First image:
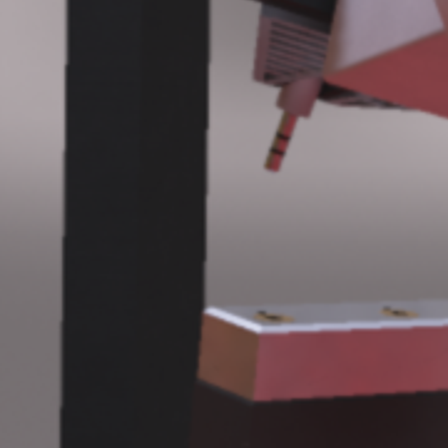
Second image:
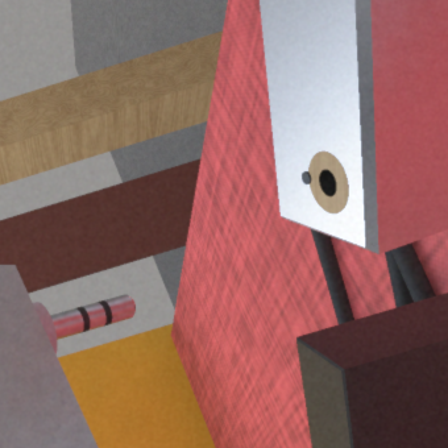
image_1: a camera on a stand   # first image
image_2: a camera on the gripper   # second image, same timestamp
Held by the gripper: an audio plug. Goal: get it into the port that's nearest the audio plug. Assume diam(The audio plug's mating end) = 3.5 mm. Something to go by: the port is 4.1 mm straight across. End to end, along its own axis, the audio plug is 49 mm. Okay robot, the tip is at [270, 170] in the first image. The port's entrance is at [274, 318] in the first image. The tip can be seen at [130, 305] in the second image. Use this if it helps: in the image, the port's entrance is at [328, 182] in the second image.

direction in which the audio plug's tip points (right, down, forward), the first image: [-0.35, 0.91, 0.22]
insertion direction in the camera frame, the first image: [-0.10, 0.98, 0.17]
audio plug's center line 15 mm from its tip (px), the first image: [293, 106]
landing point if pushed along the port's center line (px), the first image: [257, 321]
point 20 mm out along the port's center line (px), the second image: [200, 227]
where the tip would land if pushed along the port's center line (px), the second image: [344, 229]
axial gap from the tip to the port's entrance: 33.4 mm
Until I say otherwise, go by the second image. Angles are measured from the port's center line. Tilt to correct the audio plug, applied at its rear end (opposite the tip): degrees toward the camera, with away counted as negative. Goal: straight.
-15°
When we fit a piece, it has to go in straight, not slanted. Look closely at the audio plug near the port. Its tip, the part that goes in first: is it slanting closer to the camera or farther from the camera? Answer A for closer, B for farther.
B
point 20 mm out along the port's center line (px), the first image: [281, 228]
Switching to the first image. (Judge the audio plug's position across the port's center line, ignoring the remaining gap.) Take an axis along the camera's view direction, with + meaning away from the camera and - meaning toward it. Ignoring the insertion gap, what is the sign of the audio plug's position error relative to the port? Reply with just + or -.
-
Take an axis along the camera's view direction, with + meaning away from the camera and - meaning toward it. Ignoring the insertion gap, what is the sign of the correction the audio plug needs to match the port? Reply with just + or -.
+
